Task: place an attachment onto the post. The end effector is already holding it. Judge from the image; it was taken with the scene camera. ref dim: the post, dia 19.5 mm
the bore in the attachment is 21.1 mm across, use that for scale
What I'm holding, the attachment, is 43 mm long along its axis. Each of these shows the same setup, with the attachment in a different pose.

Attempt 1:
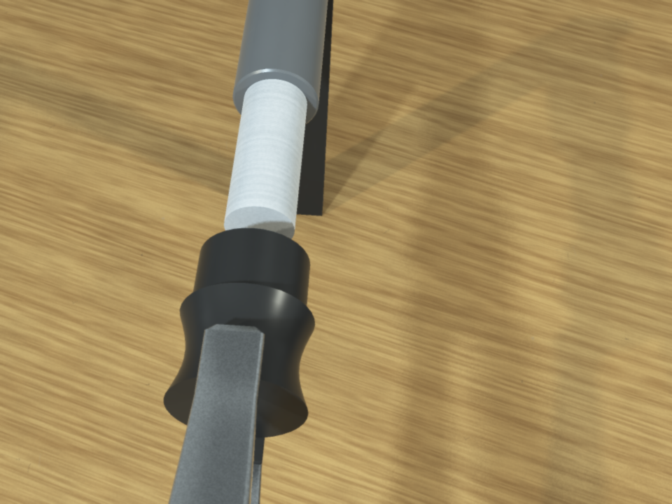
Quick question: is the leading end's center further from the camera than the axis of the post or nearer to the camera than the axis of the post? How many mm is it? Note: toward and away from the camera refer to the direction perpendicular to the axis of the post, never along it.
0.0 mm
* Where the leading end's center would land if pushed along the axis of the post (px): [259, 228]

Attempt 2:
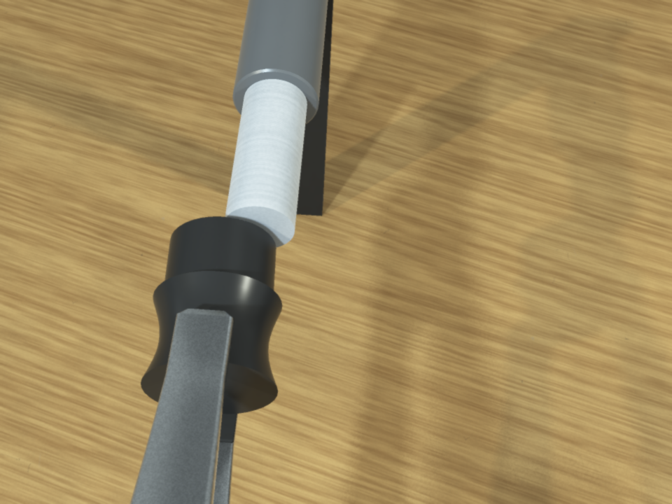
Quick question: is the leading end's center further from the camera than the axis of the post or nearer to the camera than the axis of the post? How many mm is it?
Further, 8.4 mm
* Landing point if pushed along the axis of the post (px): [224, 240]

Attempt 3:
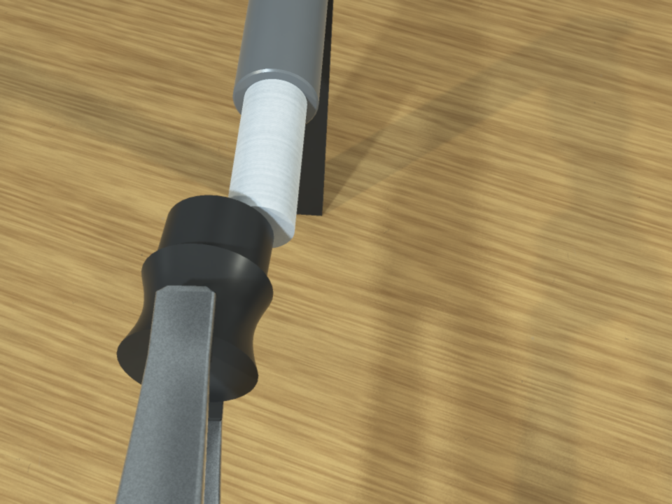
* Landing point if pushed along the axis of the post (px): [221, 225]

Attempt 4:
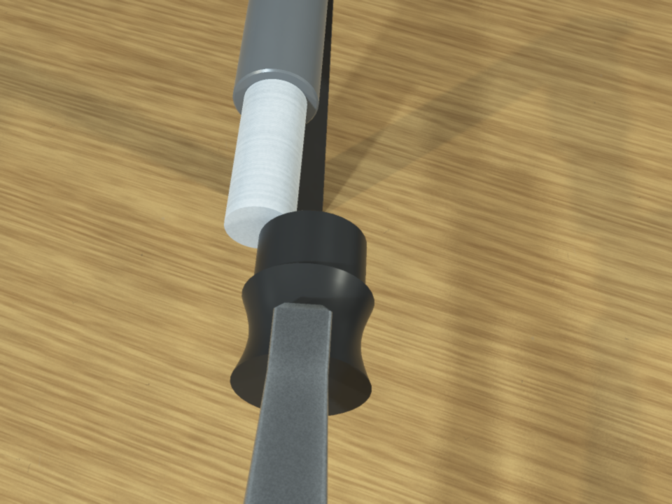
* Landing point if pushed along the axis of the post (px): [313, 231]

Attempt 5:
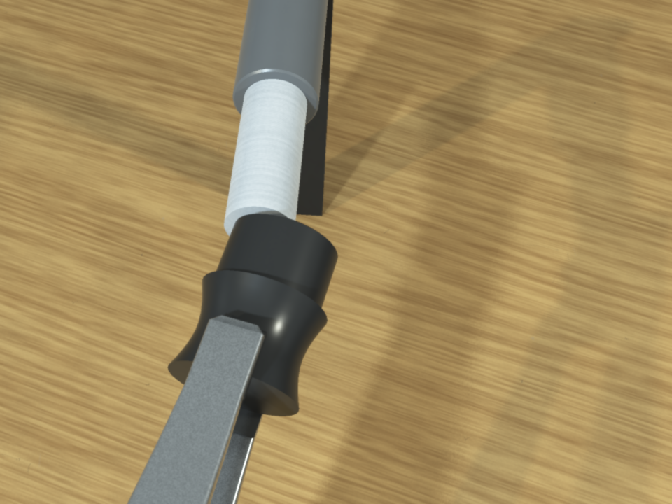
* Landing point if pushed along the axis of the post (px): [287, 229]
